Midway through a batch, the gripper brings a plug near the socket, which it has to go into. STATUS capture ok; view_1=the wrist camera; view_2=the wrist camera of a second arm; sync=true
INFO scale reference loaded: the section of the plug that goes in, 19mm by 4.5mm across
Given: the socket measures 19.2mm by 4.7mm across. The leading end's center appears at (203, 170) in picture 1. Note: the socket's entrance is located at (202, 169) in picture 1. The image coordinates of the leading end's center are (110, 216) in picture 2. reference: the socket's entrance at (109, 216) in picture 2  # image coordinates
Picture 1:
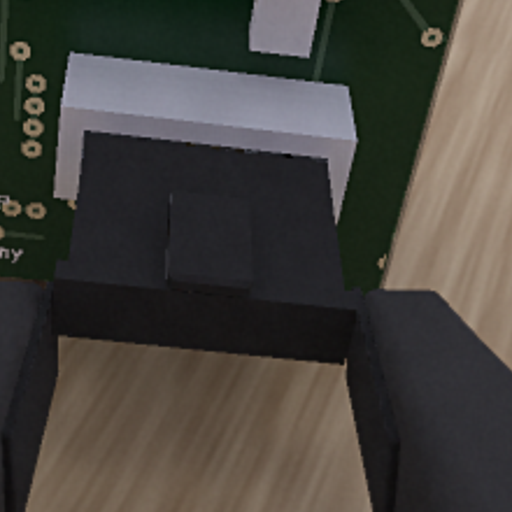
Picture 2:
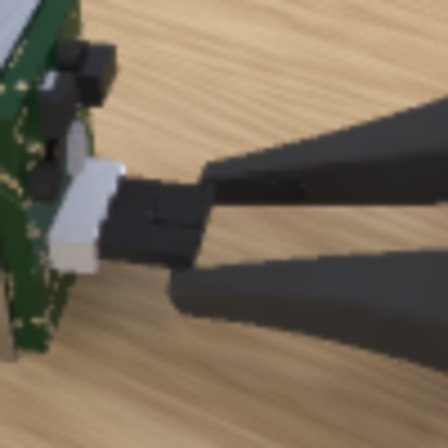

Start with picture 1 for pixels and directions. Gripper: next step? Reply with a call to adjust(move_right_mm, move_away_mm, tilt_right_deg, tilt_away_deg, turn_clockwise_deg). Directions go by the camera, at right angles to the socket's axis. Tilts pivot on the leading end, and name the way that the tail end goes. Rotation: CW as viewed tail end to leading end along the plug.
adjust(0.0, 0.0, 0, 0, 0)

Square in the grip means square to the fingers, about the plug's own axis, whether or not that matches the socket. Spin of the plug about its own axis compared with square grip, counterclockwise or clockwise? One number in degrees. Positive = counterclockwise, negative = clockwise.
-7
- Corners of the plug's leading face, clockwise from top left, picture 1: (85, 132), (327, 160), (316, 206), (81, 180)
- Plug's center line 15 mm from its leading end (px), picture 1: (203, 288)
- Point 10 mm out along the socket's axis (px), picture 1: (202, 245)
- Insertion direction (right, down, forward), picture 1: [0.00, -0.62, 0.79]
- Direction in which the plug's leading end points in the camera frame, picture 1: [0.00, -0.62, 0.79]
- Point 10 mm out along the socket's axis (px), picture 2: (159, 222)
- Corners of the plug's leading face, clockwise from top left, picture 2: (122, 175), (124, 191), (97, 259), (96, 243)
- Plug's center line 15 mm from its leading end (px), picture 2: (185, 225)
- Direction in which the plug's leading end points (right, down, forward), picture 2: [-0.99, -0.11, 0.06]
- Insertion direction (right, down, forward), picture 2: [-0.99, -0.11, 0.06]
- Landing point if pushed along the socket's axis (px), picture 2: (109, 216)
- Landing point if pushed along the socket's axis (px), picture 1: (203, 169)

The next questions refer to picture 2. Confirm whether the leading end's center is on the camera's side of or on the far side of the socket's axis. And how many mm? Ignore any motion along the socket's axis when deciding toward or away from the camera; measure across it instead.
0 mm
